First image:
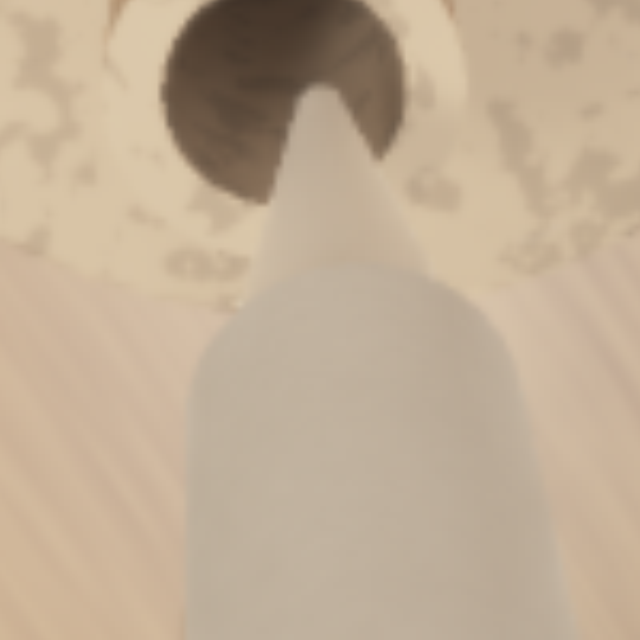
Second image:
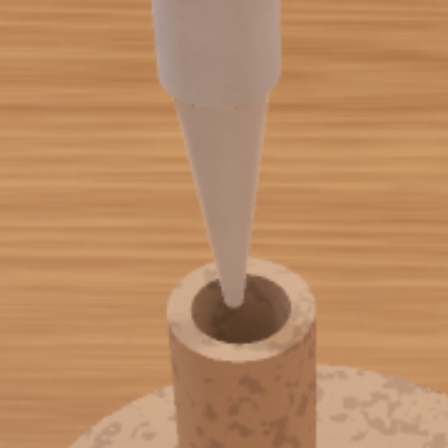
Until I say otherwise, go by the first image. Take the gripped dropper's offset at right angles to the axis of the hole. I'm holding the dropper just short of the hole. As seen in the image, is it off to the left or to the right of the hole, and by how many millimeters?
To the right, 1.8 mm

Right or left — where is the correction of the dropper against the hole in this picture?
Left

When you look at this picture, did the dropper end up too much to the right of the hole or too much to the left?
right
